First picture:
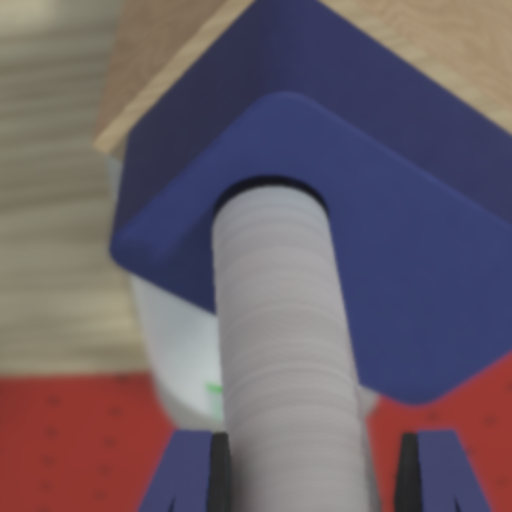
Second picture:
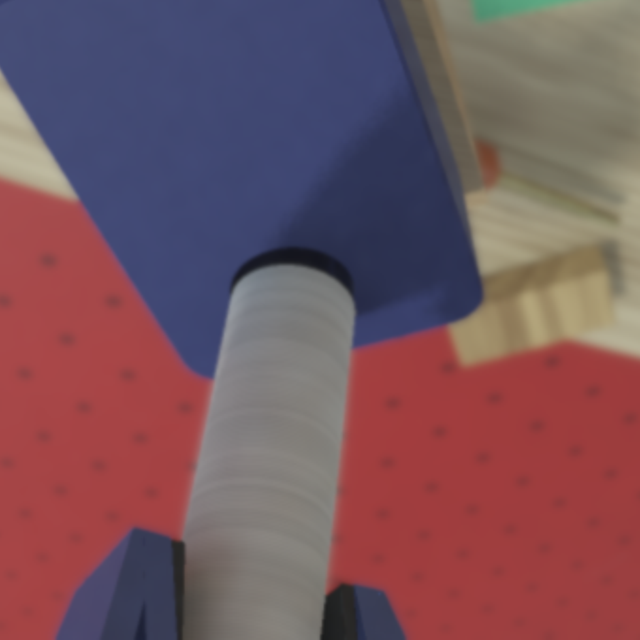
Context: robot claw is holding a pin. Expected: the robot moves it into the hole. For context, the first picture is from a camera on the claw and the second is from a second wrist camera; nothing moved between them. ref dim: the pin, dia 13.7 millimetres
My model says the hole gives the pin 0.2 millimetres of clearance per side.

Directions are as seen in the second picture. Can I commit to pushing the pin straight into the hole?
No. Tilt the pin's rear end 7 deg to the right, pivoting on its tip. Then push it straight in.
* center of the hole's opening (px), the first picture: (270, 216)
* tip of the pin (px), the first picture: (270, 231)
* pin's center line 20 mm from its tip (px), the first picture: (285, 357)
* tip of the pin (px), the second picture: (292, 308)
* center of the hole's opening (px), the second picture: (292, 292)
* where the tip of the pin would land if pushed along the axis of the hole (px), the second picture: (292, 292)
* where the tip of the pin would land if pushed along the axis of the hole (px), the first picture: (270, 216)
